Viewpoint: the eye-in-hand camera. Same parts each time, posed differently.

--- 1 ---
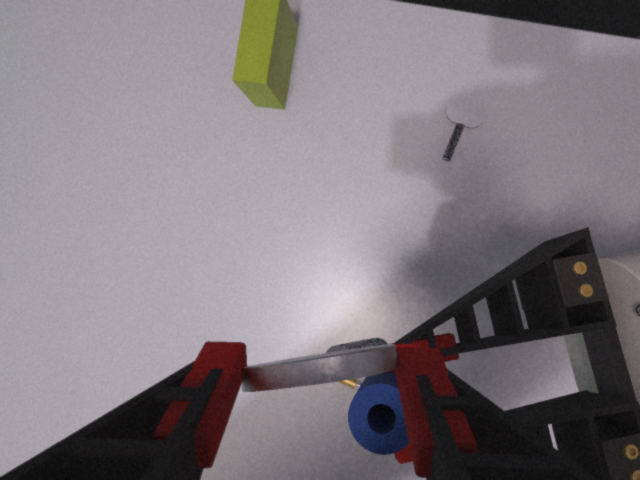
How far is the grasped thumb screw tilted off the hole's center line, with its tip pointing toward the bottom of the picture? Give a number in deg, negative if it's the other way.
0
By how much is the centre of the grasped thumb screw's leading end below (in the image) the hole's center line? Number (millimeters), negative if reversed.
-20.4
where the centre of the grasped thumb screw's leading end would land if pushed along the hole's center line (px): (378, 350)

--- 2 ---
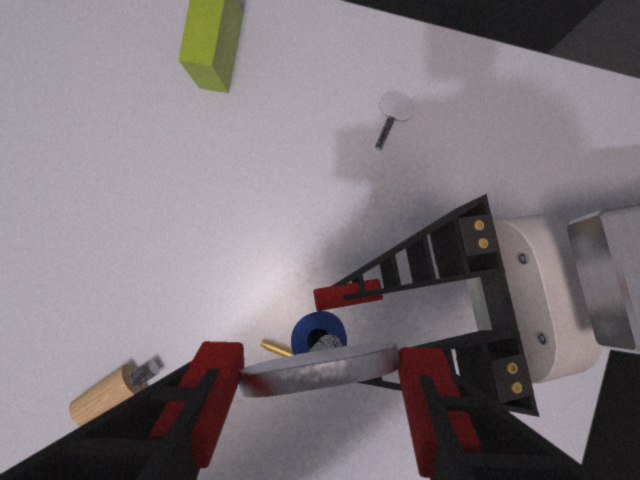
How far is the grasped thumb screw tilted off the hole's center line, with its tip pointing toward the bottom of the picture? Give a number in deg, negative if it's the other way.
0
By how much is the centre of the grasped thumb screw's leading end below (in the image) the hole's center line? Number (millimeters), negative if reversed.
0.2
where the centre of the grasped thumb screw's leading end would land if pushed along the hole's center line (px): (330, 341)

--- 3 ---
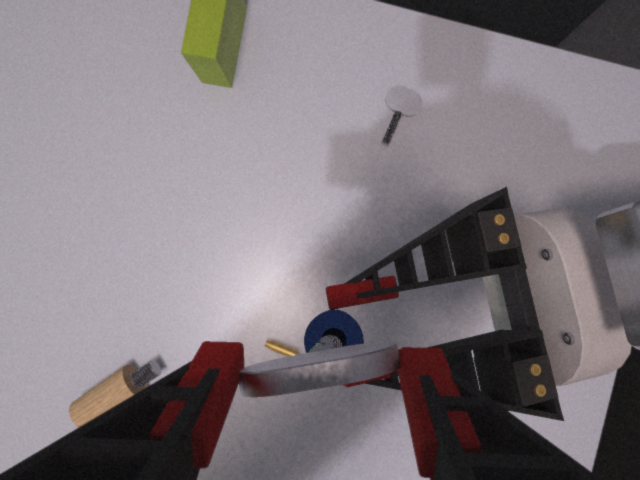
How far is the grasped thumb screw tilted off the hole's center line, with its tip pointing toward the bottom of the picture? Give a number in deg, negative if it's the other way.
0
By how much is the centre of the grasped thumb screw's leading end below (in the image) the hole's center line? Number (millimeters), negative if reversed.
1.1
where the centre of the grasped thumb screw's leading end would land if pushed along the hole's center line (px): (330, 344)

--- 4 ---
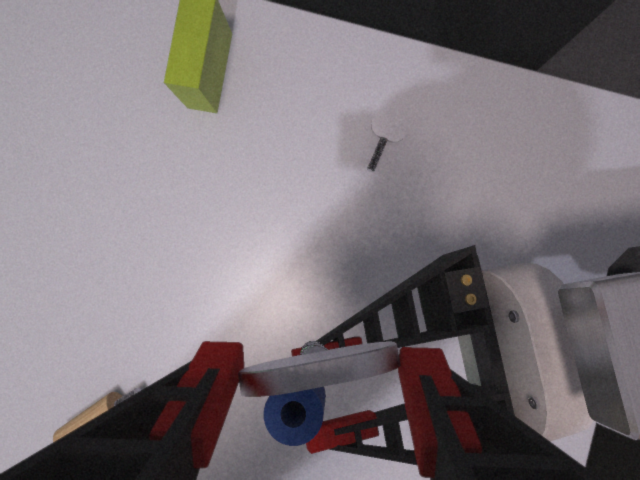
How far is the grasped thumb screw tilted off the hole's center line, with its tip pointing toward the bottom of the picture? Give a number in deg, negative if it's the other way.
2
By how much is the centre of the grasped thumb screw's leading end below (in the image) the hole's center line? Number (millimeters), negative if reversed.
-22.1
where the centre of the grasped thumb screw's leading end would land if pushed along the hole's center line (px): (315, 348)

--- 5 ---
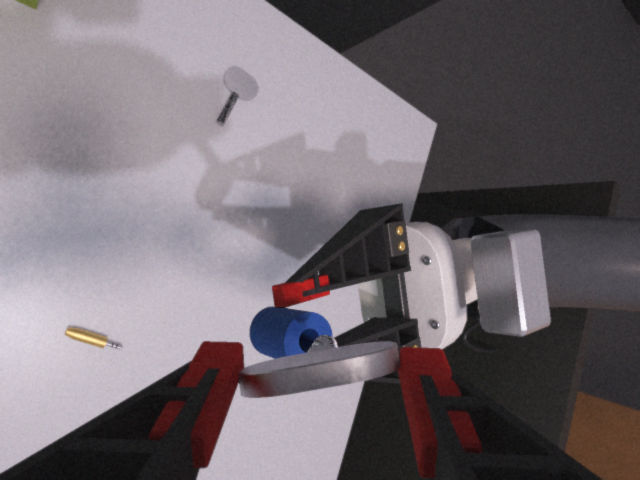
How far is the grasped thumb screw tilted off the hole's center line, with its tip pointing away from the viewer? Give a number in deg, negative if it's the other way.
34
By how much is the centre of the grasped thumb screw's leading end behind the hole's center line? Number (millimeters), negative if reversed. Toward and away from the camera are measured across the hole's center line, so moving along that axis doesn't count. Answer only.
-6.6
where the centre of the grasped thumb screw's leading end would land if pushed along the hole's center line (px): (293, 338)

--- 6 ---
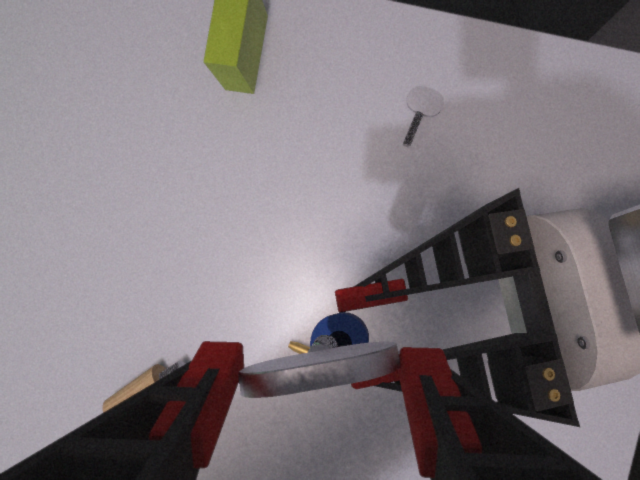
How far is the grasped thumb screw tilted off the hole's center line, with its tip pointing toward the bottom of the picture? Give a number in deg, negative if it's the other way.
0
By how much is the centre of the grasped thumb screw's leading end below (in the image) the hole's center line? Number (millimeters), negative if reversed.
-0.1
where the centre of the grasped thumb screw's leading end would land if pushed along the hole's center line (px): (329, 343)

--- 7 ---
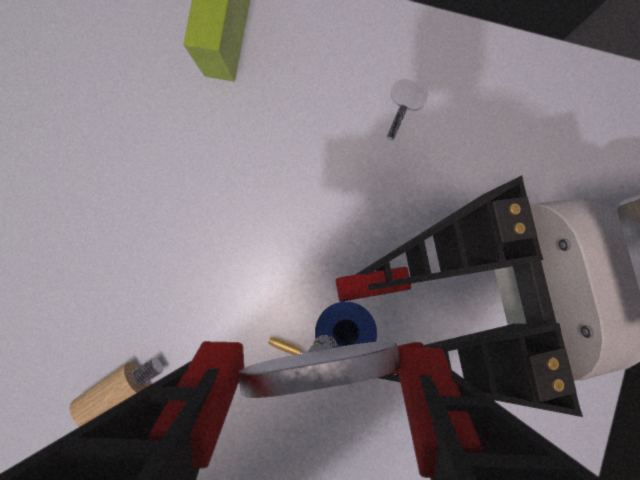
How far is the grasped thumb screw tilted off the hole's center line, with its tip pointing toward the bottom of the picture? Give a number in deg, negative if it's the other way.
0
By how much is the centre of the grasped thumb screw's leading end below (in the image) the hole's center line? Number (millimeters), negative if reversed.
4.1
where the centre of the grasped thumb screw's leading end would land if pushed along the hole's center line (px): (325, 345)

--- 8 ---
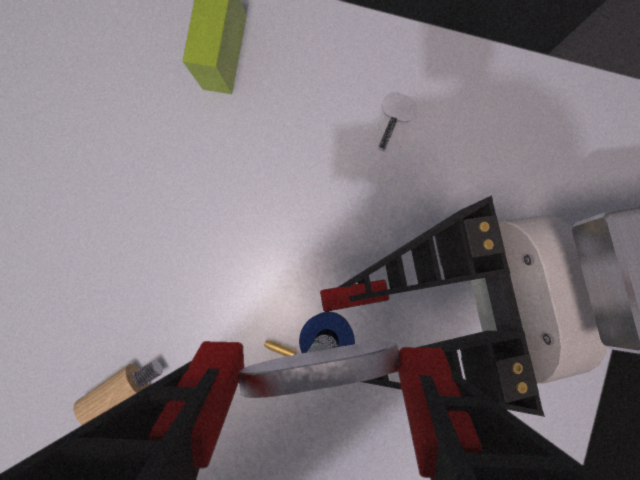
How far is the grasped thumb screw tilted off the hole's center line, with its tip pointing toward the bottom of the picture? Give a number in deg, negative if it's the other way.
0
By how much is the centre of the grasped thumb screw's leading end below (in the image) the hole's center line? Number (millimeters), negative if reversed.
0.0
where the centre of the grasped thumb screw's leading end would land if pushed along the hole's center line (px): (326, 341)
